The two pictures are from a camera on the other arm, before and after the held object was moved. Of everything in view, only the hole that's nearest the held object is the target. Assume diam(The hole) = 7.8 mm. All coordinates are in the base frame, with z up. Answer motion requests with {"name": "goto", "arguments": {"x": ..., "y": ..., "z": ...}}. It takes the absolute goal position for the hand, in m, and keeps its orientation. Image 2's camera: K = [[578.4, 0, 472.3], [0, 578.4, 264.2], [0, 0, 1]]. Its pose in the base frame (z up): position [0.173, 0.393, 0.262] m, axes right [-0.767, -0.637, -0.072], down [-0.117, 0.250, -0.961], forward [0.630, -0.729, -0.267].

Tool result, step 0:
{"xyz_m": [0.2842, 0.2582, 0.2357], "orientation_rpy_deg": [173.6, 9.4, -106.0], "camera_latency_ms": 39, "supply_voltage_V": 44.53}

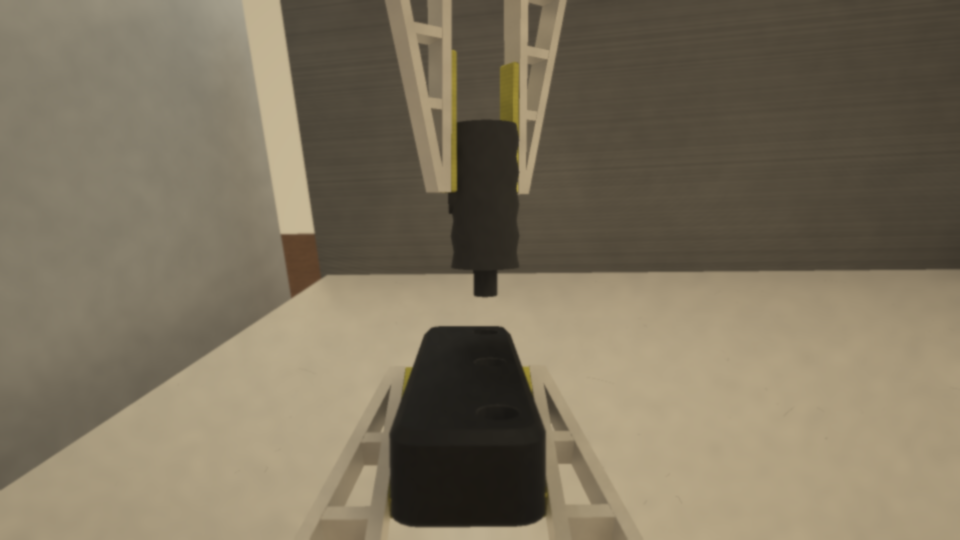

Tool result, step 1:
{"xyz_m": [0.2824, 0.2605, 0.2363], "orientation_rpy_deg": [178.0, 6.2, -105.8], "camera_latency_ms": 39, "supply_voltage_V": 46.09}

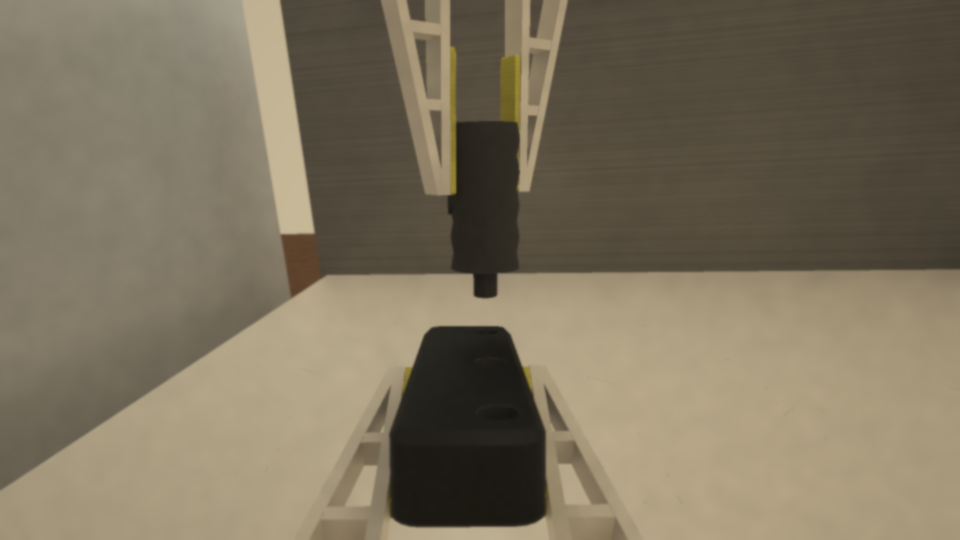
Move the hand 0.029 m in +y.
{"name": "goto", "arguments": {"x": 0.2824, "y": 0.2895, "z": 0.2363}}

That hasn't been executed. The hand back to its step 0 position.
{"name": "goto", "arguments": {"x": 0.2842, "y": 0.2582, "z": 0.2357}}
